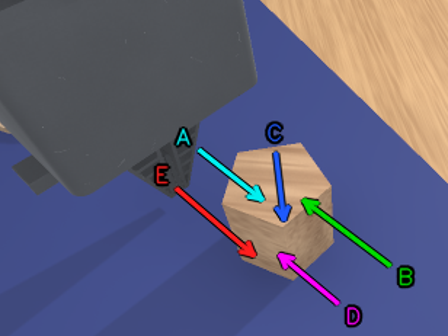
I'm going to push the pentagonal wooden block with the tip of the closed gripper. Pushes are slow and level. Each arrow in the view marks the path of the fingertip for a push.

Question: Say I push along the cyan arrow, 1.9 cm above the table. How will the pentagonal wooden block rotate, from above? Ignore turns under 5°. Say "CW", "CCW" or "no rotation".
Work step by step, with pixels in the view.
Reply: The push goes from (199, 150) to (261, 199).
In the view, it goes mostly right.
The center of mass is at (281, 212).
The push's line passes through the center of mass.
Pushing right, through the center of mass, slides it with almost no turn.
Answer: no rotation
